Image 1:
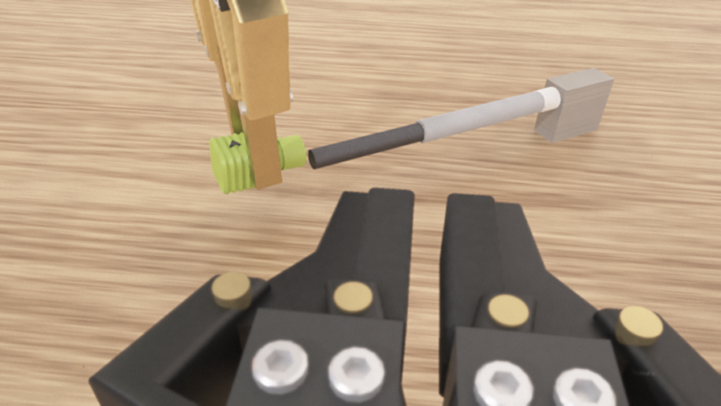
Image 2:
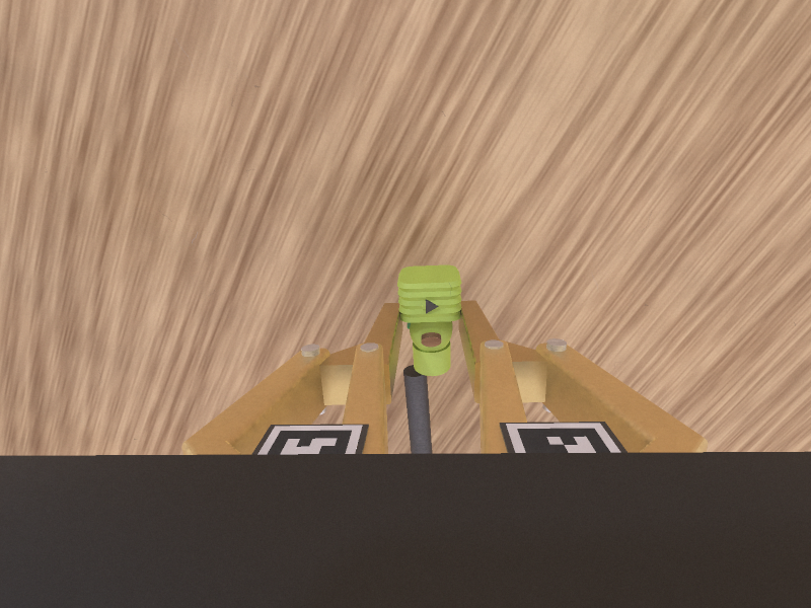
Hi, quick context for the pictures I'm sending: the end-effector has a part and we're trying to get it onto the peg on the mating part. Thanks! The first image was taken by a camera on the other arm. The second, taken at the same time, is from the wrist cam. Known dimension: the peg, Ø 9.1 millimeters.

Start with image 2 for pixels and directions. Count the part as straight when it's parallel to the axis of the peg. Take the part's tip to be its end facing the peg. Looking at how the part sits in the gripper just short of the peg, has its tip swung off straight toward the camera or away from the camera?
Its tip has swung 3° away from the camera.

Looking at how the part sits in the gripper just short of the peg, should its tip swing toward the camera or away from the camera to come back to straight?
Its tip should swing 3° toward the camera.

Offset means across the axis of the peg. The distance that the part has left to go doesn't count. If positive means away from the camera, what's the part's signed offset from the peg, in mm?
-1.4 mm

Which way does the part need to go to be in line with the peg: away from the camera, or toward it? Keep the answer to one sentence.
It needs to go away from the camera.

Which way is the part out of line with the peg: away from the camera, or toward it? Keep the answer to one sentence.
It is out of line toward the camera.

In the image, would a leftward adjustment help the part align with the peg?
Yes
